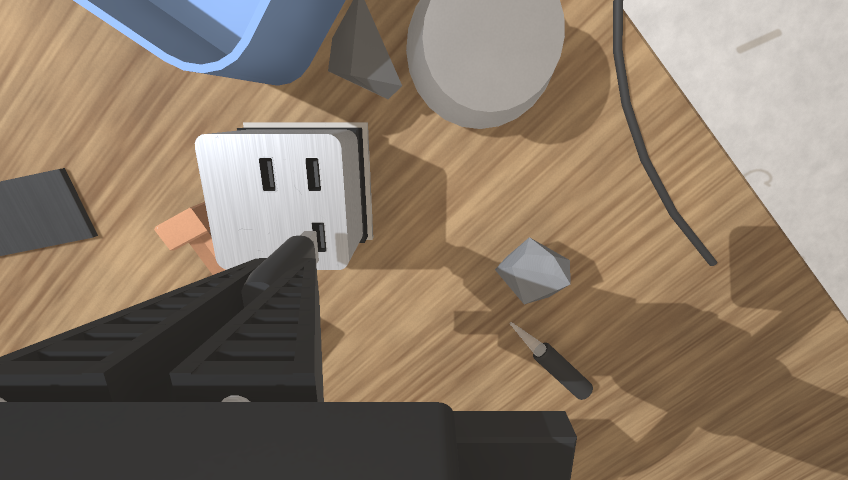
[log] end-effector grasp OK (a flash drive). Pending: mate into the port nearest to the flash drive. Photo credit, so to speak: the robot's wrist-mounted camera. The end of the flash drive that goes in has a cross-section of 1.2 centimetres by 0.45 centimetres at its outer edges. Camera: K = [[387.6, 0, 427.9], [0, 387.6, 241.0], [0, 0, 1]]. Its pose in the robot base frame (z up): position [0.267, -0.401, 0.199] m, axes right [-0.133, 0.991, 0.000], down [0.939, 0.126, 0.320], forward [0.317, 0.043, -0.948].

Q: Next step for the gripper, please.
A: It's lined up and straight, so guide it straight in.
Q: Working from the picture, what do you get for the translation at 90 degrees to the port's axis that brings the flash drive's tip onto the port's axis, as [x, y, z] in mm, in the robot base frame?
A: [-0.1, 0.0, 0.0]
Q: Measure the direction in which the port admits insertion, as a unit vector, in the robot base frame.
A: [0.00, 0.00, -1.00]
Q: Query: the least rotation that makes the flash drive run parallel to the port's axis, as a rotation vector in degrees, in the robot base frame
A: [0, 0, 0]
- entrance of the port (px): (319, 237)
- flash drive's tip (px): (311, 245)
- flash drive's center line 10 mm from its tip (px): (303, 255)
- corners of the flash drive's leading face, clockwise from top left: (304, 230), (316, 230), (319, 260), (307, 260)
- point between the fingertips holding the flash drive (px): (288, 277)
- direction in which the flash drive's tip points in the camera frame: [0.00, -0.32, 0.95]
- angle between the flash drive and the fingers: 0 degrees
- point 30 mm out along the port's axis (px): (294, 265)
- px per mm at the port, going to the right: 2.5
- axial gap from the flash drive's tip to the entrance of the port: 10.4 mm
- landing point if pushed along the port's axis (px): (319, 237)
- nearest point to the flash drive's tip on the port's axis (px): (311, 245)
